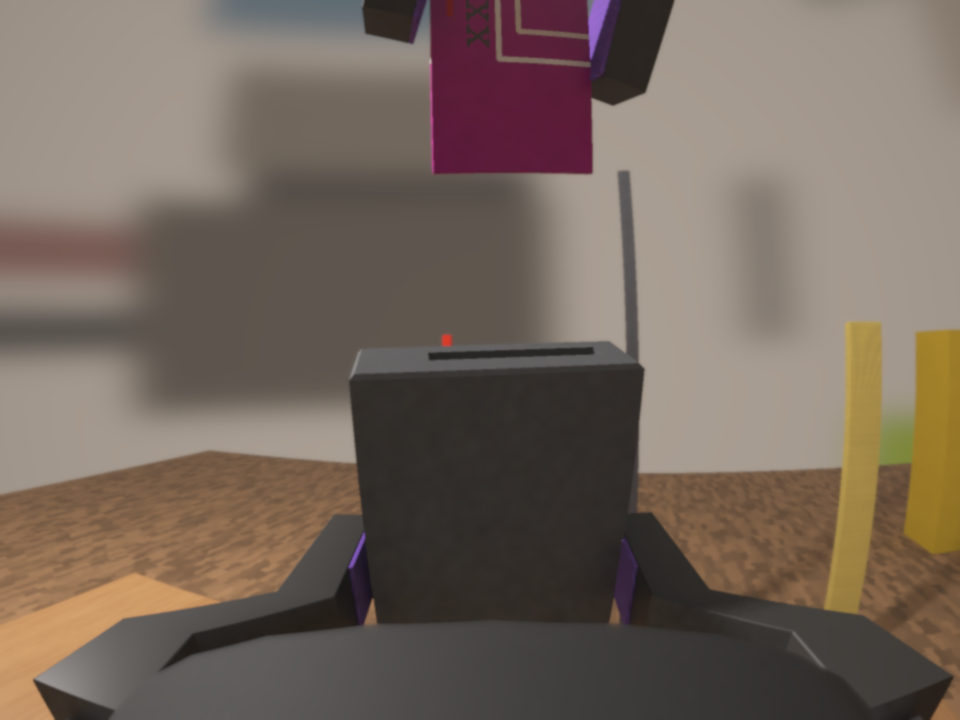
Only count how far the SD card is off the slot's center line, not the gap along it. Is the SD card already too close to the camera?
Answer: No
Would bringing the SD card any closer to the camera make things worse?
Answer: No
